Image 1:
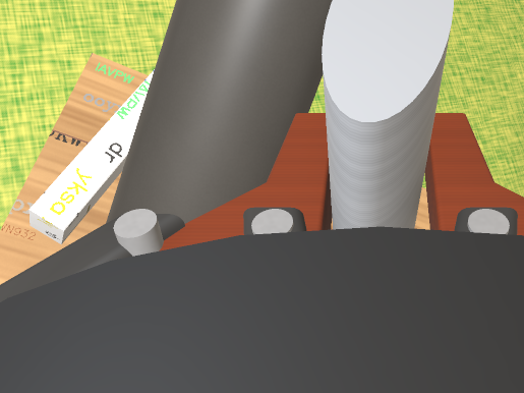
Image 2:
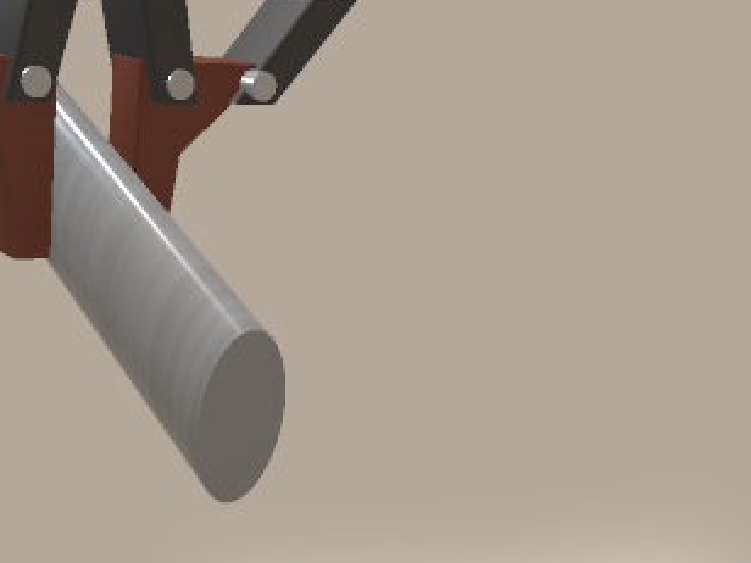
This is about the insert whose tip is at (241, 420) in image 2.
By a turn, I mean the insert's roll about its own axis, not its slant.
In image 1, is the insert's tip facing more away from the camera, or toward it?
away

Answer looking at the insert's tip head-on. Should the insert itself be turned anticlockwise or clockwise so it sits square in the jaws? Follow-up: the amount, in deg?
11° clockwise

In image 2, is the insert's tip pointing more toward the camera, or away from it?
toward

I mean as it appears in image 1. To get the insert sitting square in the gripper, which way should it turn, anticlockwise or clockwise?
anticlockwise

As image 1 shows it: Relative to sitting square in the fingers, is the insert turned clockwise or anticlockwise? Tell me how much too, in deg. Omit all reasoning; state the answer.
11° clockwise
